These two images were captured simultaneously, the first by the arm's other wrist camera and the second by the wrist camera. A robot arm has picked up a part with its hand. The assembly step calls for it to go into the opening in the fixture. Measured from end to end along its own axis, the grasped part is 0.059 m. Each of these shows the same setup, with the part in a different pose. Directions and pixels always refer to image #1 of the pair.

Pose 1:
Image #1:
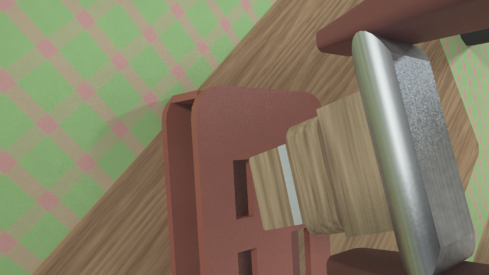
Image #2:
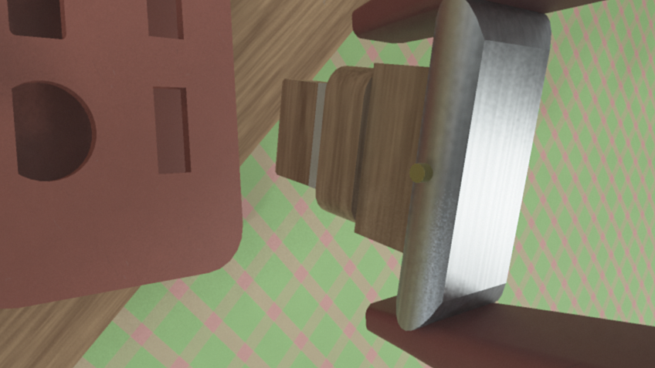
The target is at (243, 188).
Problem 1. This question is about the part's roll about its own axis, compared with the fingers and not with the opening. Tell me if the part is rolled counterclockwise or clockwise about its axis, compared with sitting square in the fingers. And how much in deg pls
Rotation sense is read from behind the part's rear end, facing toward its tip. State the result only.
0 deg
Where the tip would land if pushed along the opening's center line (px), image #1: (208, 189)
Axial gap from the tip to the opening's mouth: 32.1 mm

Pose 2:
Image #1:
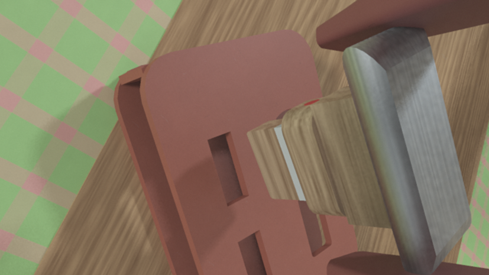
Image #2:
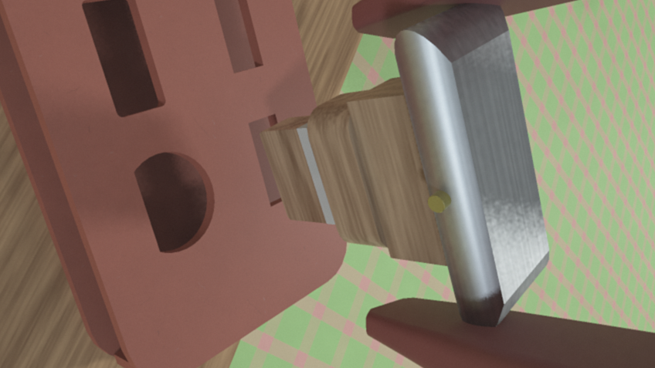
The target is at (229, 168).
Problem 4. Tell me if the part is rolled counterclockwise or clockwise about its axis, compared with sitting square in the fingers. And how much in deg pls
21 deg counterclockwise
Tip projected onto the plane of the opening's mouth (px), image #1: (243, 160)
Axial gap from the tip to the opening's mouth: 13.5 mm

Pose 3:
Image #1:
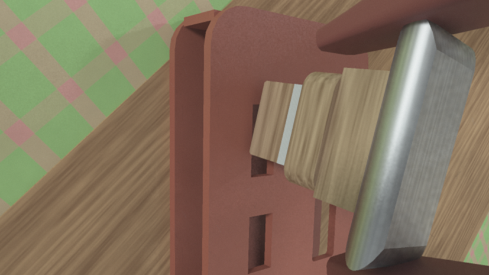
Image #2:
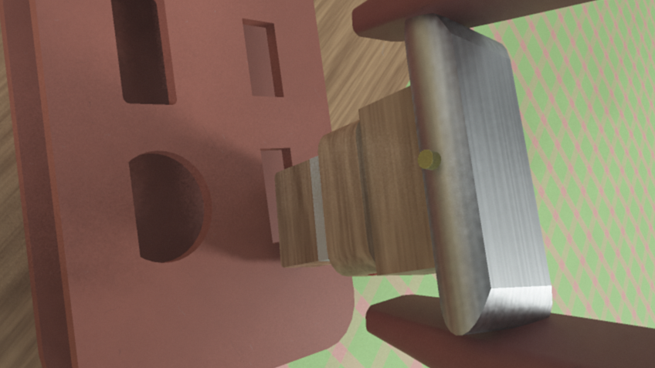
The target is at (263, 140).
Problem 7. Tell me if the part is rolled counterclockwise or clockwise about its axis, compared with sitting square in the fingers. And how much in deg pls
9 deg clockwise
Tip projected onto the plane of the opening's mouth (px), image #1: (263, 119)
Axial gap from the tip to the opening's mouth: 2.1 mm

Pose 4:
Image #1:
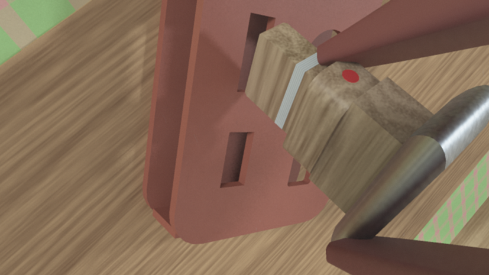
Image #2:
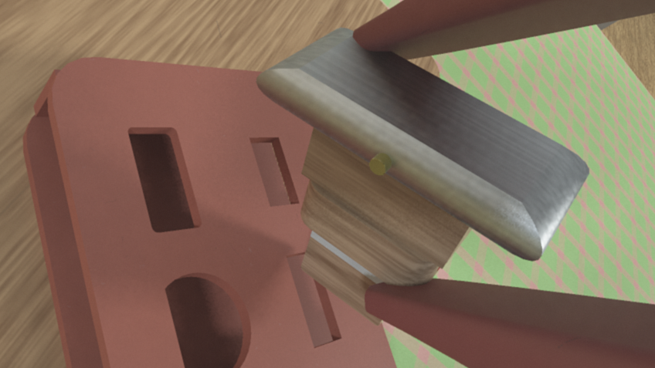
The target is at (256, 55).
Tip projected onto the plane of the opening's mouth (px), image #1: (245, 53)
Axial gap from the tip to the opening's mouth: 8.9 mm

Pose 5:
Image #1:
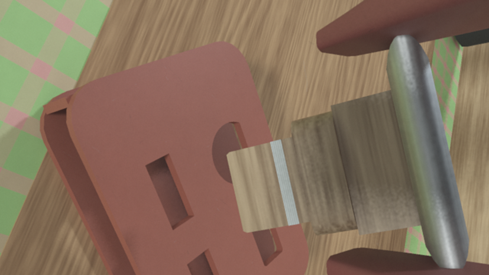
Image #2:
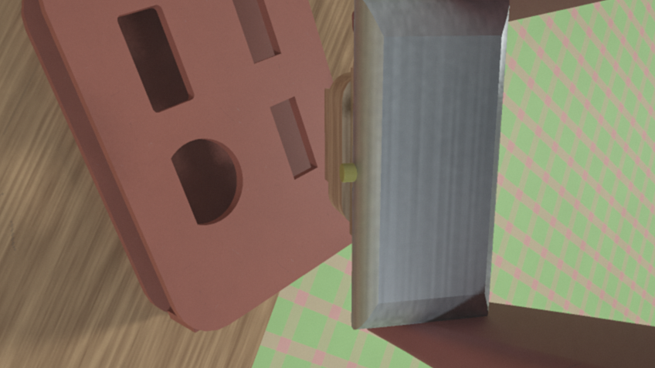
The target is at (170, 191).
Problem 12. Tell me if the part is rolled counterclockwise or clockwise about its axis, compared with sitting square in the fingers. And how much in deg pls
0 deg
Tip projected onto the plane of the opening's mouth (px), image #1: (184, 191)
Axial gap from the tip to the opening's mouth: 29.0 mm
